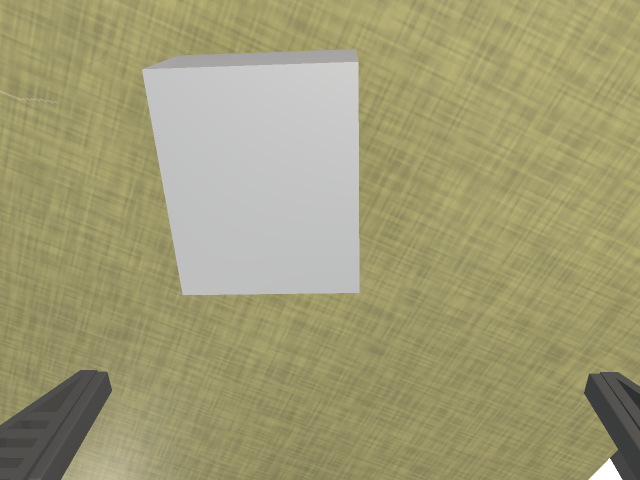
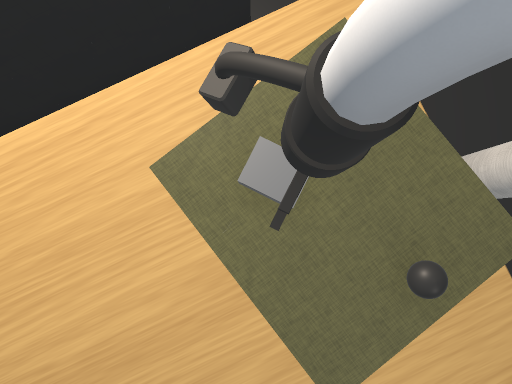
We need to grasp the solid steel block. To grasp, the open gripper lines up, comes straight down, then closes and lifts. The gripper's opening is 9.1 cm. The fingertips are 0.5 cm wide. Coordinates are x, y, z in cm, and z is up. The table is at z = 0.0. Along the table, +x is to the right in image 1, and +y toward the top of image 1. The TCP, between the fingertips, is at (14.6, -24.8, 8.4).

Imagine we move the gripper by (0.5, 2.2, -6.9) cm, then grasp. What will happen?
A finger hits the solid steel block on the way in.

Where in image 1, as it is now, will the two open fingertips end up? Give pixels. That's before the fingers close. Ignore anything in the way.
(208, 166) and (517, 162)

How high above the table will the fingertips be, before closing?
1.5 cm
